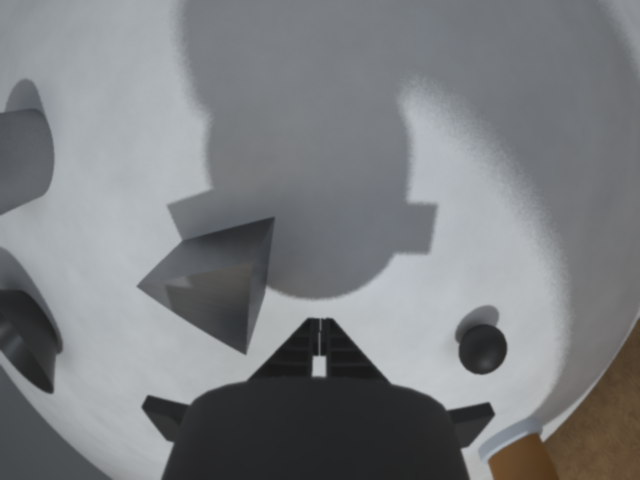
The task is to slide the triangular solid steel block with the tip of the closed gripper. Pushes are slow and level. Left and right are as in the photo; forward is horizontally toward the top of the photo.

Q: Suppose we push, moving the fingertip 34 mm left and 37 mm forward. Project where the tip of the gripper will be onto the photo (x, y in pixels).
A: (232, 246)

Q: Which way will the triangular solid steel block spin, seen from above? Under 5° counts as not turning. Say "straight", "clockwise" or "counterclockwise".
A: counterclockwise

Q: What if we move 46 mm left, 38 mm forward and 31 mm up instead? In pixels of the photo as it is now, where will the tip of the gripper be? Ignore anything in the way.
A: (164, 284)

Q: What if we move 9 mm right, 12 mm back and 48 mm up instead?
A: (344, 438)

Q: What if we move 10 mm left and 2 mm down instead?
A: (297, 320)
